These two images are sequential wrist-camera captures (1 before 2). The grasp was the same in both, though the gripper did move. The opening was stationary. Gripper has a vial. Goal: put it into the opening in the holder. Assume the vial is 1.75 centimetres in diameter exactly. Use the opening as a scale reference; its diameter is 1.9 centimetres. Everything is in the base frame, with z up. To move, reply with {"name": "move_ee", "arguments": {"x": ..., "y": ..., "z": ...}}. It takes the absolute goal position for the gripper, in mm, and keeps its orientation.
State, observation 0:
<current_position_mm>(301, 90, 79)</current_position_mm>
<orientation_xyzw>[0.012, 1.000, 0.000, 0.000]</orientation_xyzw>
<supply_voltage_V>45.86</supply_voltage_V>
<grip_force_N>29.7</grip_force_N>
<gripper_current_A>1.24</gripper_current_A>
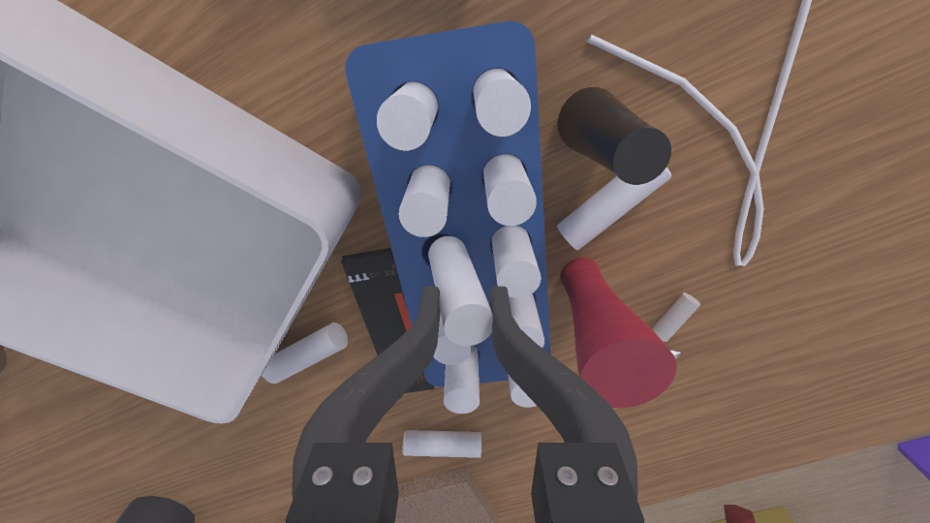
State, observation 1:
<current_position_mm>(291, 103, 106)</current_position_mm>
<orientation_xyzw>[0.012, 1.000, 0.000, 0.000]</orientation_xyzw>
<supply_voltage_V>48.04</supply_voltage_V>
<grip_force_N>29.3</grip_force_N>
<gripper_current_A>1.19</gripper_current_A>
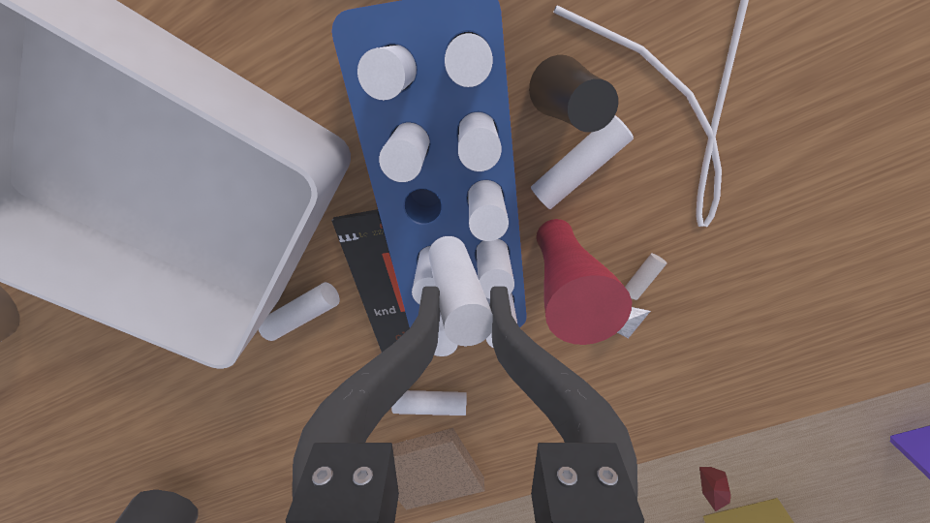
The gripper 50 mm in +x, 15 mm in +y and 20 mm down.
{"name": "move_ee", "arguments": {"x": 341, "y": 118, "z": 86}}
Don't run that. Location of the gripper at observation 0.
(301, 90, 79)
